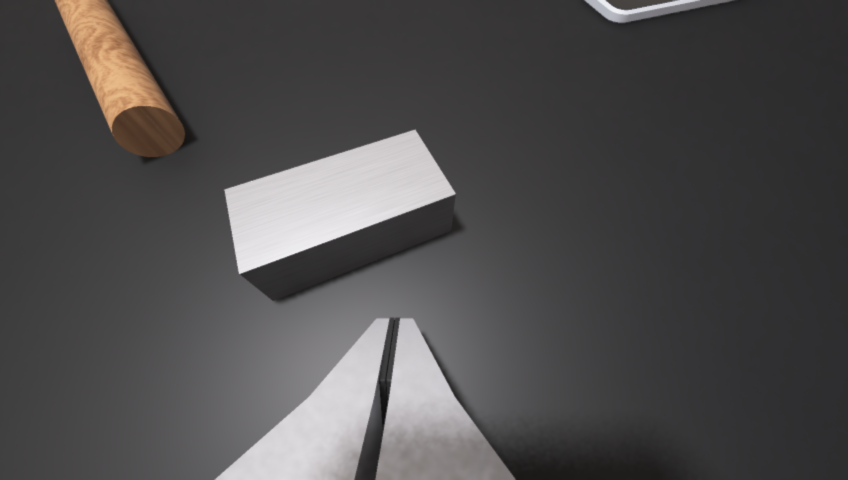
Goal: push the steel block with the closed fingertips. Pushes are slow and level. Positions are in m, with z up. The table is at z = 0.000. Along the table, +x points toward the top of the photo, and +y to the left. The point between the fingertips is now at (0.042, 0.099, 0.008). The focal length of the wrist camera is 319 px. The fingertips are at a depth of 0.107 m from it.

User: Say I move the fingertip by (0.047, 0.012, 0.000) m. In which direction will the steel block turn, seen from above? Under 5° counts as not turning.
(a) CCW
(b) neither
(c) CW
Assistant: a

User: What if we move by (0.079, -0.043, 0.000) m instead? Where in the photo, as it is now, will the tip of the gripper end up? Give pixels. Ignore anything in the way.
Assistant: (497, 161)

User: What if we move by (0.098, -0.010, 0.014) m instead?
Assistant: (424, 106)

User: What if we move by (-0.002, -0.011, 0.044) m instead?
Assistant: (428, 298)
